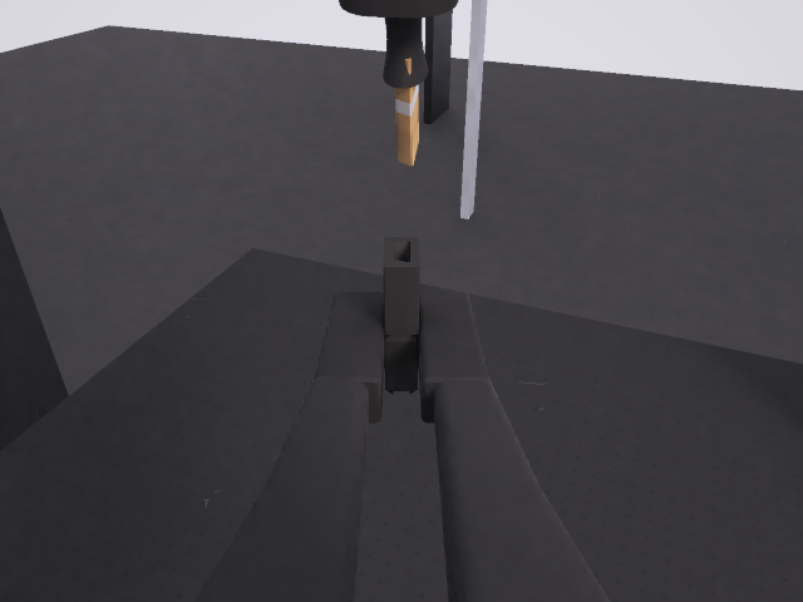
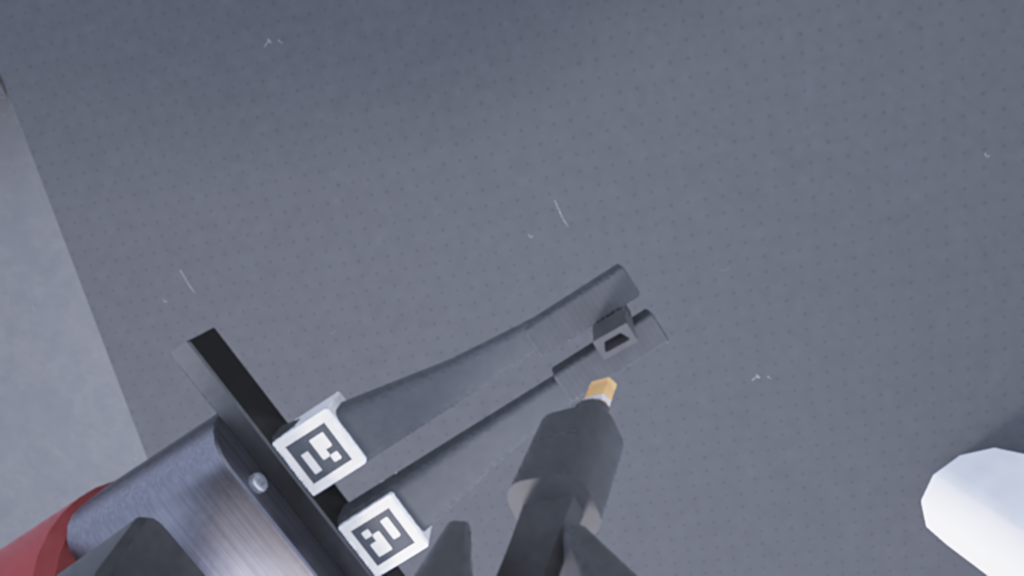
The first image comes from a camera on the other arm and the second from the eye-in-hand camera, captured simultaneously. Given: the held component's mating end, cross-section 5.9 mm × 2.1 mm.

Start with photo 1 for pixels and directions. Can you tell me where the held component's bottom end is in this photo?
(408, 153)
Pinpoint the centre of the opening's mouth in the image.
(401, 251)
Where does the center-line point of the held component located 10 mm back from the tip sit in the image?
(405, 79)
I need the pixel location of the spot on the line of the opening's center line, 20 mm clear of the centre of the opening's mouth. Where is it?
(401, 115)
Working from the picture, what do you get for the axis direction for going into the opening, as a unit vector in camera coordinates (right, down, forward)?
[0.00, 0.84, 0.55]
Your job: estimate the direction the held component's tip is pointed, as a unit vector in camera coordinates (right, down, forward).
[0.03, 0.69, 0.72]
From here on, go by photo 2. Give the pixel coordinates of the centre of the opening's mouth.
(615, 341)
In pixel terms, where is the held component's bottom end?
(601, 383)
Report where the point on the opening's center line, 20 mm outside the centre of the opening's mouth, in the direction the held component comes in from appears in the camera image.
(620, 376)
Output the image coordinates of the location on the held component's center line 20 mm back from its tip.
(581, 437)
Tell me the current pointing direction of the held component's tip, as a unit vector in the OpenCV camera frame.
[0.32, -0.34, 0.89]
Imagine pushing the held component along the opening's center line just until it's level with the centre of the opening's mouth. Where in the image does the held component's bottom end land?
(600, 354)
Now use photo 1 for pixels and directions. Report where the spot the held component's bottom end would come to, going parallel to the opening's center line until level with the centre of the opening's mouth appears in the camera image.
(407, 267)
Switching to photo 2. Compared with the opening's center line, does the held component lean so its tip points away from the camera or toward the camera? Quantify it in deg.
toward, 4°
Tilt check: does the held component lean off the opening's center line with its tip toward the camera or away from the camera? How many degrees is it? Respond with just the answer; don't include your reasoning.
toward, 4°
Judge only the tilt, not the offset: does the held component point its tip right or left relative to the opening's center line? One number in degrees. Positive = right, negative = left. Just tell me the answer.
13
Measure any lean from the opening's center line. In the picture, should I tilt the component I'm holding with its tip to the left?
Yes
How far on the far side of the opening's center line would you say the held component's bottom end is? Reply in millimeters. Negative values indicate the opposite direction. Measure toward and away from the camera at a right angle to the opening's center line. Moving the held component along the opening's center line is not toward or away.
2.7
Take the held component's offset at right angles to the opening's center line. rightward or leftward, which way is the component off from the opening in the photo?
leftward
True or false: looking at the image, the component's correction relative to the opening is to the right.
True
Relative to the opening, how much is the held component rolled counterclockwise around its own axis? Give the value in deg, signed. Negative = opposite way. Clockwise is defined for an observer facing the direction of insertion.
-9
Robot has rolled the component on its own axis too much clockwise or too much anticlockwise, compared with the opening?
clockwise
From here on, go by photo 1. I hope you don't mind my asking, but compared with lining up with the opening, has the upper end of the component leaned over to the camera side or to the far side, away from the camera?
Camera side
